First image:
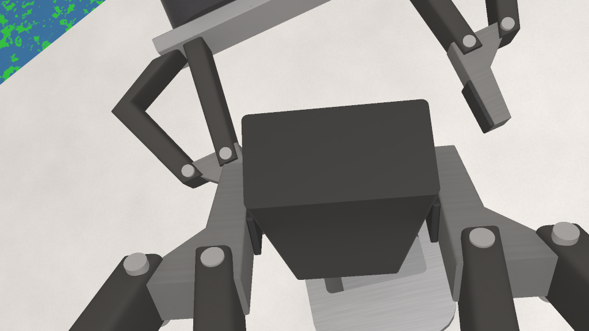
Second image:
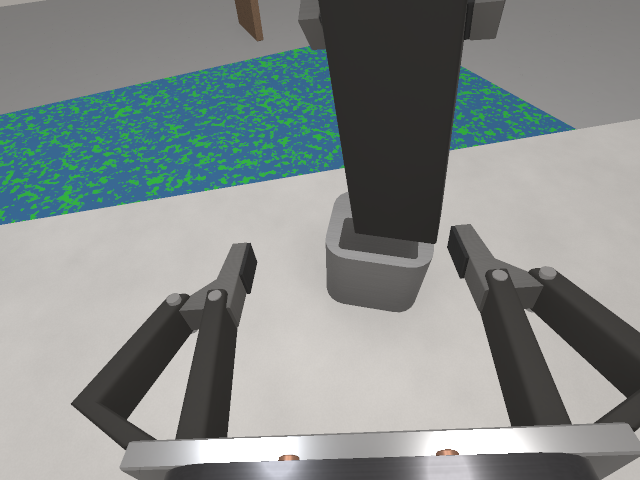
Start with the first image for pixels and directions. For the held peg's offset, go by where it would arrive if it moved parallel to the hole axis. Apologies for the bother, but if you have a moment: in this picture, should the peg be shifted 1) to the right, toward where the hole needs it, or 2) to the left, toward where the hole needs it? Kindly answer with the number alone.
1
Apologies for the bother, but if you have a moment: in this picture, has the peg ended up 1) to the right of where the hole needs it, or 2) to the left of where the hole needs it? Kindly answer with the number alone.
2
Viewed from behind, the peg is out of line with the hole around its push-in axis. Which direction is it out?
Clockwise
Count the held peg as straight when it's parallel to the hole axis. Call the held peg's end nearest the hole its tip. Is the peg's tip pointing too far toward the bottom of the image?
Yes
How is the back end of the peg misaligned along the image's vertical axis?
Tilted up
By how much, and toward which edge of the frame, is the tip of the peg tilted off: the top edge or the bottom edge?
2° toward the bottom edge
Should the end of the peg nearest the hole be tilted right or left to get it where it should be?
right
